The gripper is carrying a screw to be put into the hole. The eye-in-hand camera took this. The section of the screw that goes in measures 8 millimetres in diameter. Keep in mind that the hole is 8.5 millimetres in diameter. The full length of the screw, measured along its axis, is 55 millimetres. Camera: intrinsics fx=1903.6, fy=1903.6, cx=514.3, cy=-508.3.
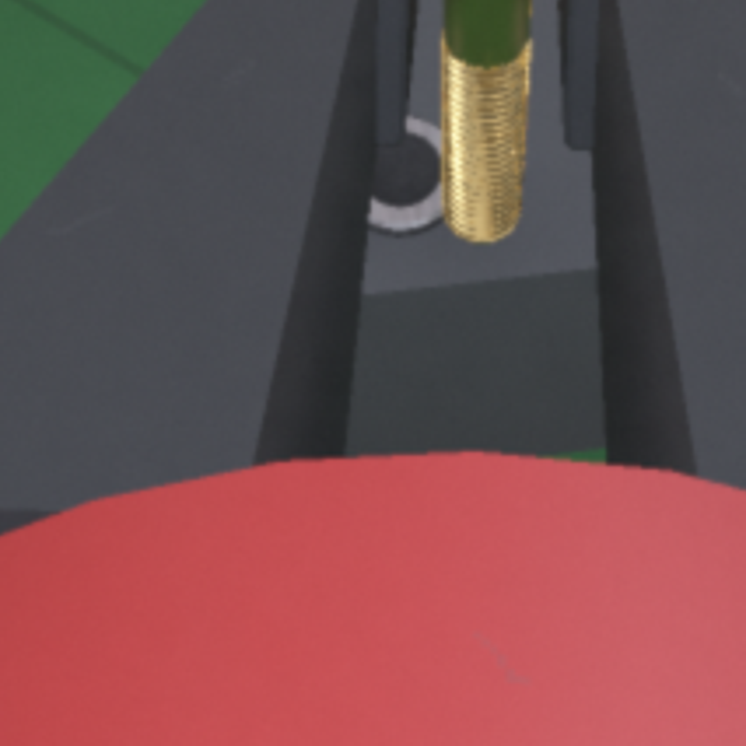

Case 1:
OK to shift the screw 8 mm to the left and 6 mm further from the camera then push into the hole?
Yes. It's already straight, so go ahead.
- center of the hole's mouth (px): (401, 168)
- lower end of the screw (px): (481, 207)
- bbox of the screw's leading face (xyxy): [442, 171, 520, 244]
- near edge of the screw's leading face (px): (482, 244)
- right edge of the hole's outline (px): (442, 168)
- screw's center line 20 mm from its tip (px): (484, 92)
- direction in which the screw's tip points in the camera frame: [-0.03, 0.77, 0.64]
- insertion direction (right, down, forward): [-0.03, 0.77, 0.64]
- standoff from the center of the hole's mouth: 3 mm
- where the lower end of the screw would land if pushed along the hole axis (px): (481, 221)
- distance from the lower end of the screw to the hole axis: 10 mm
